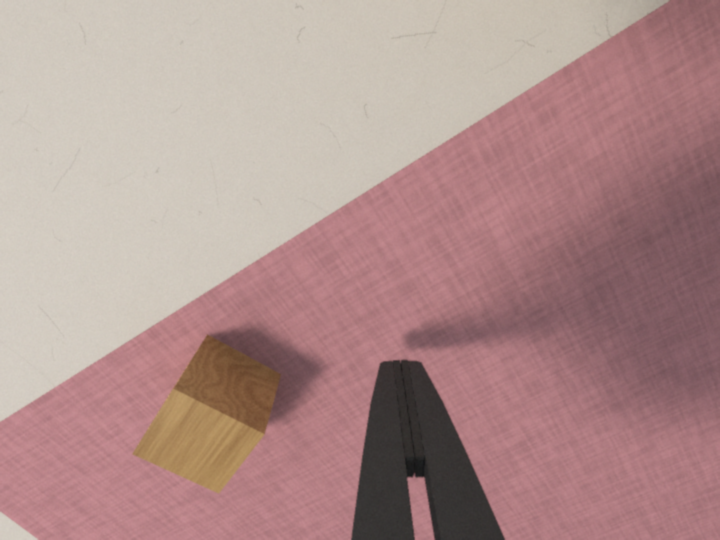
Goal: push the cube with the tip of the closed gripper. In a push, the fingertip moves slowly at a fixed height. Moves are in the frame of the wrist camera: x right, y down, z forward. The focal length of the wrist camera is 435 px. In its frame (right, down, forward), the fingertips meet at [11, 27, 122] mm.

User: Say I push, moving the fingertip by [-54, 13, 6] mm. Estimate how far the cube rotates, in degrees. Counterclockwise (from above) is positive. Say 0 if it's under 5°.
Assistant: -17
